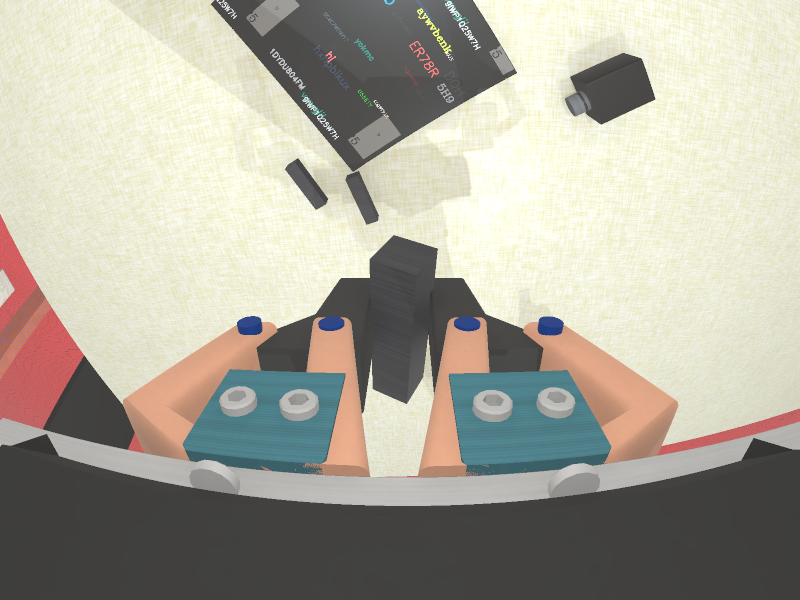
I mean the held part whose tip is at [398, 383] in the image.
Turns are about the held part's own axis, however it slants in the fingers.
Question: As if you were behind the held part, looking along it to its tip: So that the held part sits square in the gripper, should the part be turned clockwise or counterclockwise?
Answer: counterclockwise
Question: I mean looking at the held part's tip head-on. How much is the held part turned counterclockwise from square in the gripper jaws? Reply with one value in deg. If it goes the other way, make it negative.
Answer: 26
